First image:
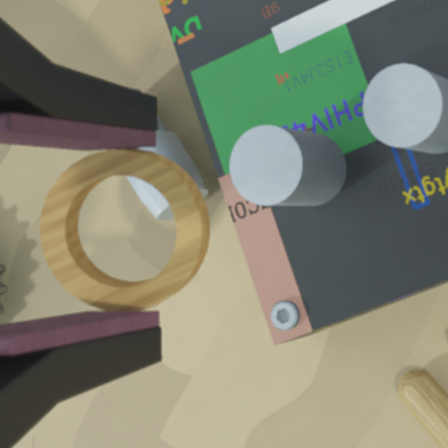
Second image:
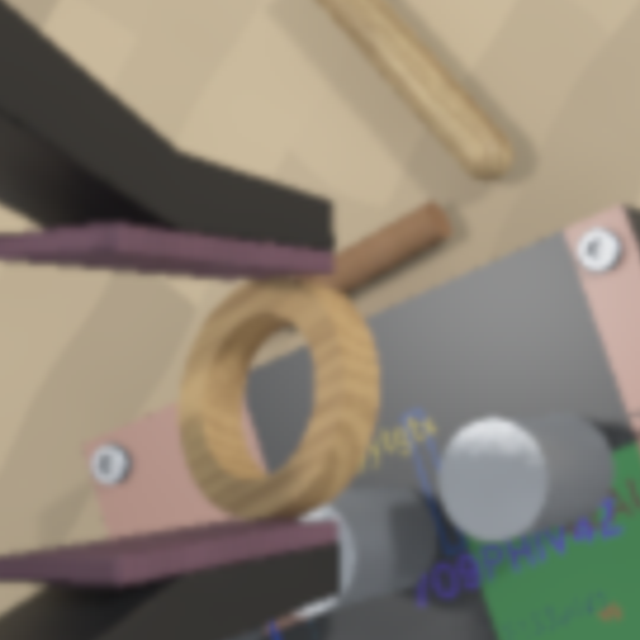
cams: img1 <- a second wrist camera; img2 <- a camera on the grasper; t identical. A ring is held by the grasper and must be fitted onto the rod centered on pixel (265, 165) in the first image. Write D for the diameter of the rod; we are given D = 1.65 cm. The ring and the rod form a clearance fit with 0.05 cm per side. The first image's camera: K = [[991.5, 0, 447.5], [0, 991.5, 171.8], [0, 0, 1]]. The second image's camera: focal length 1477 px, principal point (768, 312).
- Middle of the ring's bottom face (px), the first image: (132, 227)
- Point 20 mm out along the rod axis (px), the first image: (215, 160)
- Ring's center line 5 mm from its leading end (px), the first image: (120, 231)
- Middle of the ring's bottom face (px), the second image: (296, 400)
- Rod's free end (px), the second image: (492, 480)
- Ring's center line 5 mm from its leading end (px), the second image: (259, 396)
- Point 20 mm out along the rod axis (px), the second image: (417, 492)
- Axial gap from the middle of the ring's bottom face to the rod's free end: 45.9 mm
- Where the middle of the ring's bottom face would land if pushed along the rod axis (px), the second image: (494, 393)
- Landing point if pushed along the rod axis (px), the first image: (264, 223)
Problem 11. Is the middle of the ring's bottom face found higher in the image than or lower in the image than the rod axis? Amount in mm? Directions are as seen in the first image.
11.9 mm lower
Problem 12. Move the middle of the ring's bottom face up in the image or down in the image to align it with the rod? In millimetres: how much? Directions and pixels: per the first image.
11.9 mm up
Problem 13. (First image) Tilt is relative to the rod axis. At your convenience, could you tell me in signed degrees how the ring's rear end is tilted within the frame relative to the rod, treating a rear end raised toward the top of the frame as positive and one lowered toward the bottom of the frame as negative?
-6.0°
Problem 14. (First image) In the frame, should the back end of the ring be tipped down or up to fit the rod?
up
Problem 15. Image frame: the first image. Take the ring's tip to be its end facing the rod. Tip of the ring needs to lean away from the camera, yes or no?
No
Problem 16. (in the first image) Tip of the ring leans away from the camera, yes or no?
Yes
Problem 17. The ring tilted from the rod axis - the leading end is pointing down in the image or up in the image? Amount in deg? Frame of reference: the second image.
8.0° down
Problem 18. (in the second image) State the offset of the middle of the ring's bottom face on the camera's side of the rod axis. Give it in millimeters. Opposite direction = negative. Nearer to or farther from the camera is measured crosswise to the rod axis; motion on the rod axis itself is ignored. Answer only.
1.3
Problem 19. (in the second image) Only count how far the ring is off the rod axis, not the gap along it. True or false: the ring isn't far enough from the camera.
True
